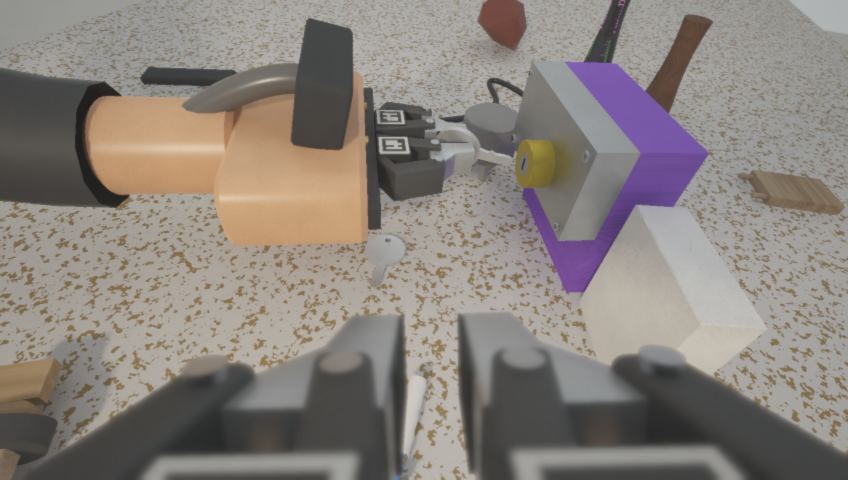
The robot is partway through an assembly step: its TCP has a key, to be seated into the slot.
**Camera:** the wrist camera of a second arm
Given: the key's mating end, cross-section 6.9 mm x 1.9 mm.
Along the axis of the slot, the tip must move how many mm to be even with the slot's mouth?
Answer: 8.2 mm
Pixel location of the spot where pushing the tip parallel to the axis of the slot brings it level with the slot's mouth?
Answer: (527,161)
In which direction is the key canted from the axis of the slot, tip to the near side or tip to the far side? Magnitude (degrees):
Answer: near side, 22°
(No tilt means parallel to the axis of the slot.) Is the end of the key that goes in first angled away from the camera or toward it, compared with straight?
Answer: toward
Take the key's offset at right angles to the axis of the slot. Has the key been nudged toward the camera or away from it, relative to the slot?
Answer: Toward it
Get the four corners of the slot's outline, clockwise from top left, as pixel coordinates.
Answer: (524,157), (525,159), (522,170), (521,168)
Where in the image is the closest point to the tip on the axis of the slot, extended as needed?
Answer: (509,164)
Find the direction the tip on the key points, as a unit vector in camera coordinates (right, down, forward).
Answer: [0.94, 0.28, -0.18]
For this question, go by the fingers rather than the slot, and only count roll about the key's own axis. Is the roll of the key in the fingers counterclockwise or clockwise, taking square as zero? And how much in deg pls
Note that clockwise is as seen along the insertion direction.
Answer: Hard to tell from this view: probably between 33° clockwise and 4° counterclockwise. A closer look or another angle would help.
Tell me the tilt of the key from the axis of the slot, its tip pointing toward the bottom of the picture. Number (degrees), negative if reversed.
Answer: 14
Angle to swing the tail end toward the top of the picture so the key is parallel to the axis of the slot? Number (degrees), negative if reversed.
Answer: -14
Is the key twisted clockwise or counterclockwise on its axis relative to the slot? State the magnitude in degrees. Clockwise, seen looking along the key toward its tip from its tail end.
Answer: Can't tell exactly from this view: probably between 29° clockwise and 8° counterclockwise. I'd look again from closer, or from another side.
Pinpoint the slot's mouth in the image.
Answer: (523,164)
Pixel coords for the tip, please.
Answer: (512,161)
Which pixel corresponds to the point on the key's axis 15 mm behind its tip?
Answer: (486,154)
